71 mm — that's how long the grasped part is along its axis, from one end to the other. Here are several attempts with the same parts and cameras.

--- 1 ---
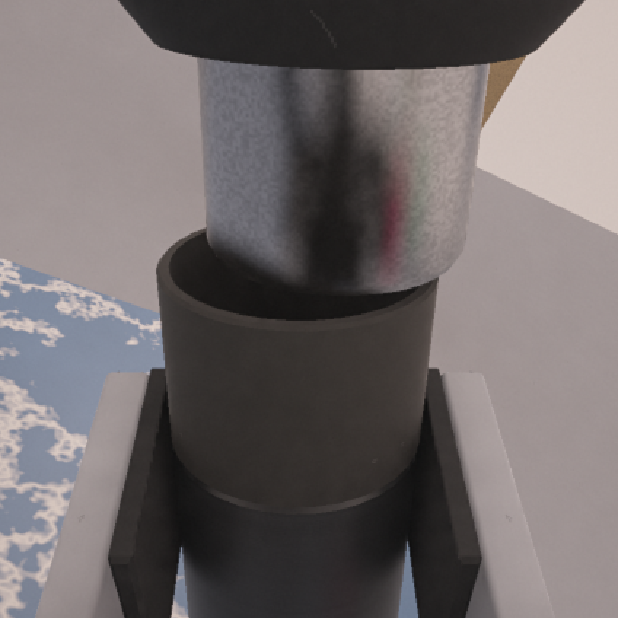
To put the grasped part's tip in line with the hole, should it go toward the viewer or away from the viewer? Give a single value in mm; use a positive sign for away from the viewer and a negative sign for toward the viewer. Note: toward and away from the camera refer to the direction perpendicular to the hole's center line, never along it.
-0.9
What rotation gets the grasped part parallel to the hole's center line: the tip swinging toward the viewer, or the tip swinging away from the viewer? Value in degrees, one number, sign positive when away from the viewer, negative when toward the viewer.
0
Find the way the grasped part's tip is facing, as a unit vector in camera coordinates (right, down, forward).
[-0.01, 0.86, 0.51]
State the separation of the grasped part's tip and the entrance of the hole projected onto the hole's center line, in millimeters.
1.8 mm

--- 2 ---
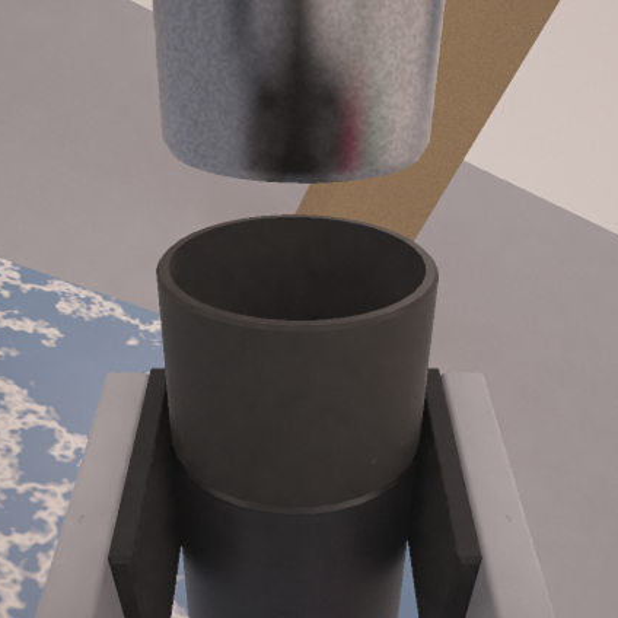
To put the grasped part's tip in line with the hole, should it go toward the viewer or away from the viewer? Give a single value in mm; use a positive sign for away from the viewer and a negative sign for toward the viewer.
-3.3
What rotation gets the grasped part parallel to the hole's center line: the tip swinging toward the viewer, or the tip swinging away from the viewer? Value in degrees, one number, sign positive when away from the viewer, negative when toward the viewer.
0
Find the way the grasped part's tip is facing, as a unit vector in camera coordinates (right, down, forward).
[-0.02, 0.86, 0.51]
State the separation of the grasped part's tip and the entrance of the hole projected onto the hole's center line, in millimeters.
11.4 mm

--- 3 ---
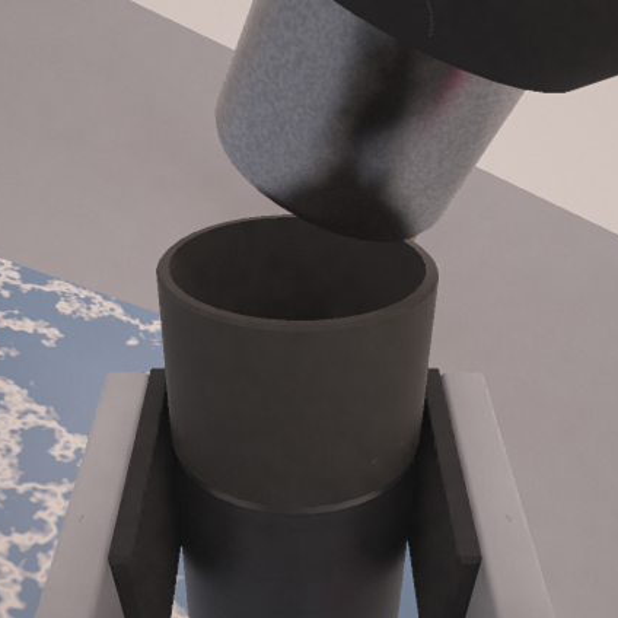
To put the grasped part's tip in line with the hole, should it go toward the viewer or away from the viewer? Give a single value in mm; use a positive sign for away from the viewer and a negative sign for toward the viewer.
-7.3
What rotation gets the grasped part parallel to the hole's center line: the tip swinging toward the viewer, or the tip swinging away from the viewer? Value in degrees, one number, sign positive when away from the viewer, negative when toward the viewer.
-15
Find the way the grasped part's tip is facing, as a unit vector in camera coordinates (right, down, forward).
[-0.38, 0.65, 0.66]
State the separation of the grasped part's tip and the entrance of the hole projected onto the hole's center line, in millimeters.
8.5 mm

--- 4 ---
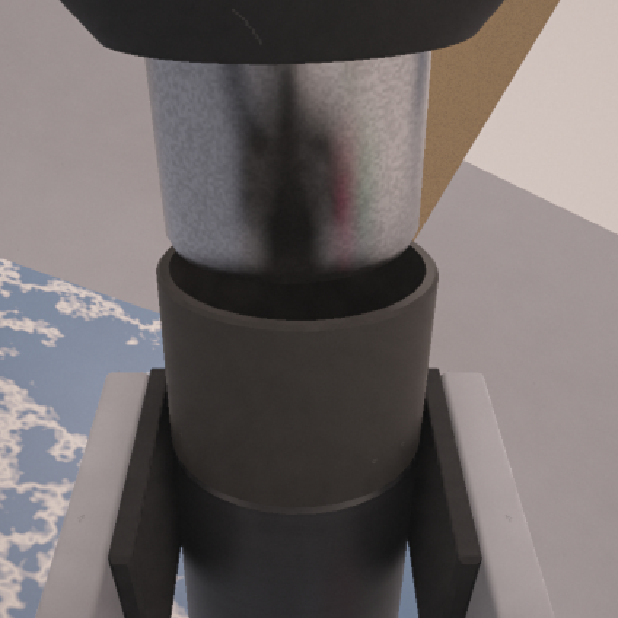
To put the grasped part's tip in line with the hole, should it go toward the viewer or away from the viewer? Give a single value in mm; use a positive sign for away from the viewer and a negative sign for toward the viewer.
-2.7
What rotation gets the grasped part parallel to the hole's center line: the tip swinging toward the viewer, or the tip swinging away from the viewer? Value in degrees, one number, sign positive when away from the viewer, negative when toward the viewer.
-2
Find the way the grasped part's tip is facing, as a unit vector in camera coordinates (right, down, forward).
[0.02, 0.85, 0.53]
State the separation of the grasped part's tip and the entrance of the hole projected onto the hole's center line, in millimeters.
2.4 mm

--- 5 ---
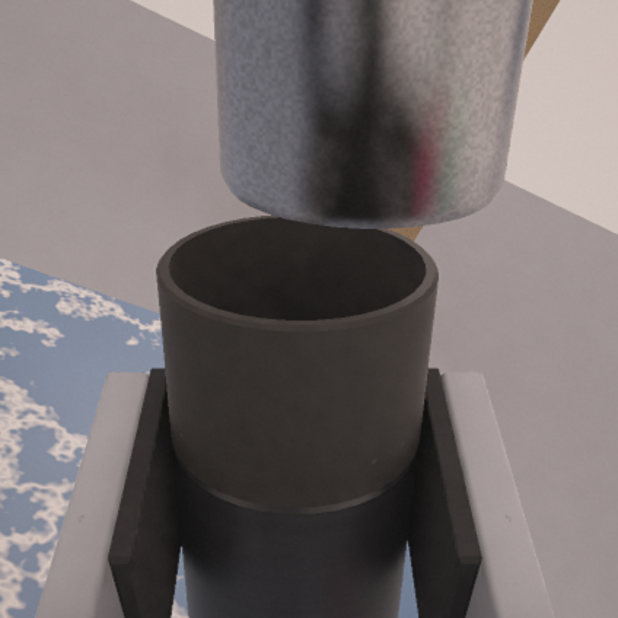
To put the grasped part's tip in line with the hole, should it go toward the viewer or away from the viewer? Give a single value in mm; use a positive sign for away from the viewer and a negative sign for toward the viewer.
2.1
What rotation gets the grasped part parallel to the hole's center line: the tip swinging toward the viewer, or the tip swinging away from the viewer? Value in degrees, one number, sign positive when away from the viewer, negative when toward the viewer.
0
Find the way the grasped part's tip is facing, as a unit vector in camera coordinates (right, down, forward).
[-0.01, 0.86, 0.51]
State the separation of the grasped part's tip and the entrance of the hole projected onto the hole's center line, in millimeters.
9.4 mm
